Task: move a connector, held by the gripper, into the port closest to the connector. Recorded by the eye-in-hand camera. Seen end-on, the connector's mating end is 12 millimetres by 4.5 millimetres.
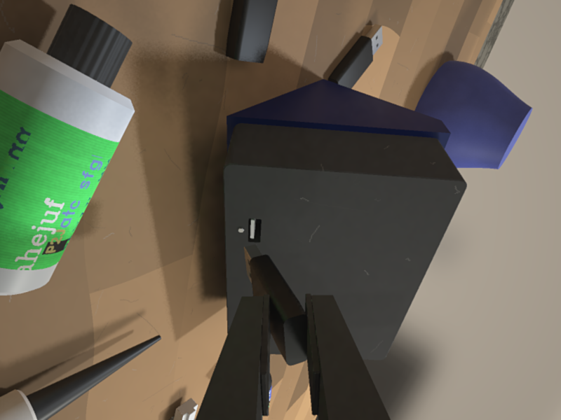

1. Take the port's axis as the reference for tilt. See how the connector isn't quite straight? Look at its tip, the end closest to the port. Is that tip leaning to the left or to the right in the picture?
Left

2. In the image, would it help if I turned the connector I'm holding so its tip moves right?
Yes

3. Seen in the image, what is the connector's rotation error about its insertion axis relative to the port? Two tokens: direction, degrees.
anticlockwise 5

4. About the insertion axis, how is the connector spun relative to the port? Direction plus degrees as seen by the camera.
CCW 5°

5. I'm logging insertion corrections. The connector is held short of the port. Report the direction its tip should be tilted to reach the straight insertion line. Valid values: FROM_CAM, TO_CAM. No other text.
TO_CAM

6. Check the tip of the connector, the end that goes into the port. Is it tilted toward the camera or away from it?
Away from it
